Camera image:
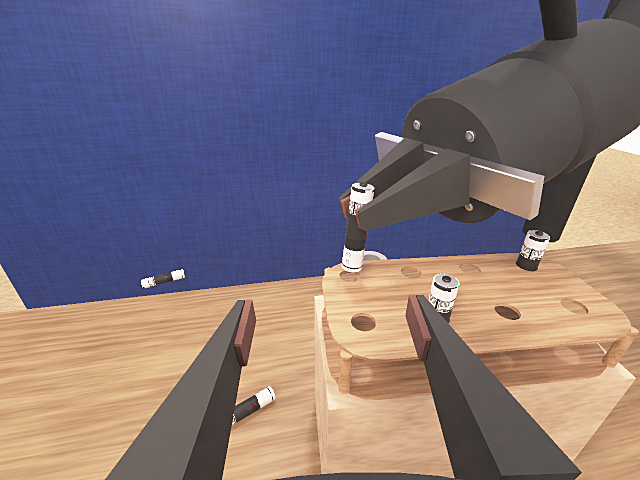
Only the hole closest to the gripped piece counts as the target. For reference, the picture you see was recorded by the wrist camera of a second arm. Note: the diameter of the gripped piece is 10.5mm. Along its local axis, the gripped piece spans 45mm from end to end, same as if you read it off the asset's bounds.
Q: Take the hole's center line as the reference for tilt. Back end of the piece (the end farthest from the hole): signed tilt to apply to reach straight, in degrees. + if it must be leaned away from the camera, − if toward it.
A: -4°
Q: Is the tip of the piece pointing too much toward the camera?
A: Yes
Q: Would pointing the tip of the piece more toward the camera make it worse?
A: Yes
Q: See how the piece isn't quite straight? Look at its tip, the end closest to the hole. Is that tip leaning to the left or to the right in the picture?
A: Left
